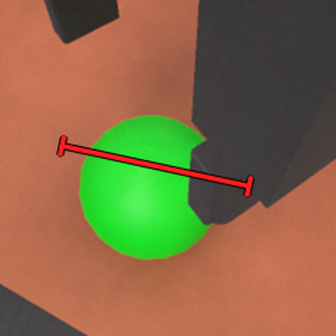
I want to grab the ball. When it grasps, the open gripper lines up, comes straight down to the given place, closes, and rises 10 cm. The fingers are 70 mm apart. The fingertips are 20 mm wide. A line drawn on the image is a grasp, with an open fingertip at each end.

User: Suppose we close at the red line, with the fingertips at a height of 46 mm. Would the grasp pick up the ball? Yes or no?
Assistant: No
